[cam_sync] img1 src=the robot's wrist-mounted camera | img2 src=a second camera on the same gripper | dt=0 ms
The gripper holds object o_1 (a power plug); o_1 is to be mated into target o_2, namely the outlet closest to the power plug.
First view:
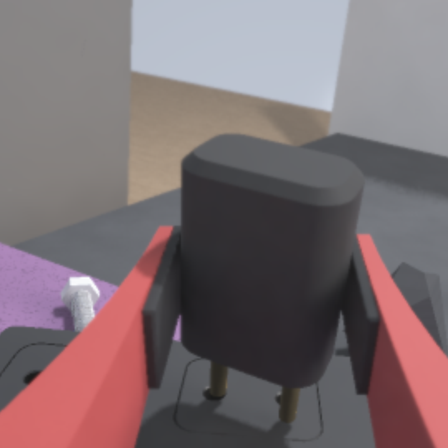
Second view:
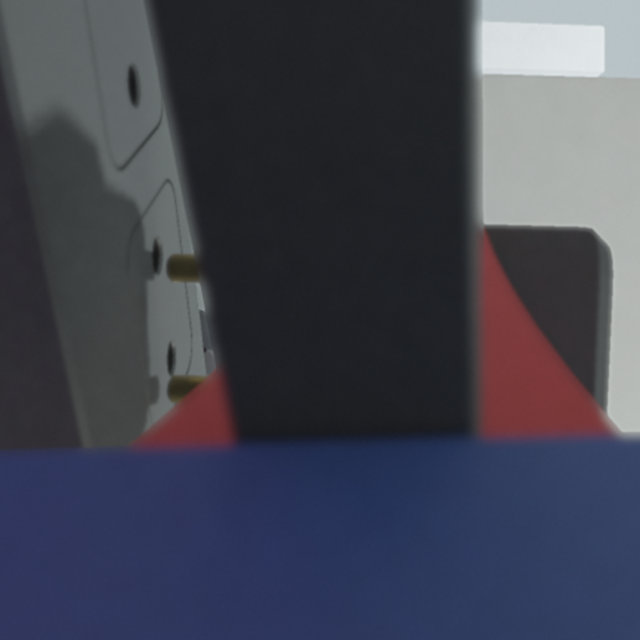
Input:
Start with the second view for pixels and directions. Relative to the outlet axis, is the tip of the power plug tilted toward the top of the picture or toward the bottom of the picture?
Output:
Up
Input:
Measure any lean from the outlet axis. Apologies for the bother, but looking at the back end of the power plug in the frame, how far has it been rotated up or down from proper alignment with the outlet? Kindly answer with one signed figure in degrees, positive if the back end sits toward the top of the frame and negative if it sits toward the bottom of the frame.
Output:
-2°
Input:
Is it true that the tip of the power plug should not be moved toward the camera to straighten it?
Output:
No
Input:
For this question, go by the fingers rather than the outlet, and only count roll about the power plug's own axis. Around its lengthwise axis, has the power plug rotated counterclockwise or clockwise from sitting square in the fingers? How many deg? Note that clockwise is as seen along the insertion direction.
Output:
Clockwise, 22 deg
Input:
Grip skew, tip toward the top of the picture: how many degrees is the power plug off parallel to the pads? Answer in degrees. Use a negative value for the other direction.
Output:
+2
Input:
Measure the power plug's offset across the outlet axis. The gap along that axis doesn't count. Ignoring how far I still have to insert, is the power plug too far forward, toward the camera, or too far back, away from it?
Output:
It's too far forward.
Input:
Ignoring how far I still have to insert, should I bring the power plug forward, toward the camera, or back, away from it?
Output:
I should bring it back.
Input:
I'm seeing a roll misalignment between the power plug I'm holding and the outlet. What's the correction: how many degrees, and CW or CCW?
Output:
22° CCW
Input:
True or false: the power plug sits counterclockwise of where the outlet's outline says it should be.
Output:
False.
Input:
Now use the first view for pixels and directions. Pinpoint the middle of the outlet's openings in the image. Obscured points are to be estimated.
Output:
(250, 396)
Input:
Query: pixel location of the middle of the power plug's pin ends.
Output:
(251, 404)
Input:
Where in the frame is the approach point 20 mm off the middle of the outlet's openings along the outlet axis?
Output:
(258, 330)
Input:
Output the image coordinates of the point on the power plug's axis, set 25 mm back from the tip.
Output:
(259, 326)
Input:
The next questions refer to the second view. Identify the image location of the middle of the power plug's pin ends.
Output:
(170, 328)
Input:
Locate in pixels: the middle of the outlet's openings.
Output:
(164, 308)
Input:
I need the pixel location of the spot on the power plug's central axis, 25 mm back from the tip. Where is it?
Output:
(332, 333)
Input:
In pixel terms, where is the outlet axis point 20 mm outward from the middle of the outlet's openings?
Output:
(291, 307)
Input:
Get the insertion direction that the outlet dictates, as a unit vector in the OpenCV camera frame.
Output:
[-0.99, 0.00, -0.12]
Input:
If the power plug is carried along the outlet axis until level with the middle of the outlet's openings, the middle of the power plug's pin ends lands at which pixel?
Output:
(156, 328)
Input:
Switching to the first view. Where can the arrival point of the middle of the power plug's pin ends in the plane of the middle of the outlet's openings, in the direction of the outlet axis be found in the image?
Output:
(251, 410)
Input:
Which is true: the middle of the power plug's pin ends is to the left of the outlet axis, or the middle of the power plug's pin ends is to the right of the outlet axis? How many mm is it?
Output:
Right, 0.6 mm
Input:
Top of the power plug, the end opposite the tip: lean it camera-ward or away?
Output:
Away
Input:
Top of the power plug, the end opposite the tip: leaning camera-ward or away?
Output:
Camera-ward
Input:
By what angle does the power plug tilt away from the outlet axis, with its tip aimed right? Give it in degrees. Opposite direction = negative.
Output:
+1
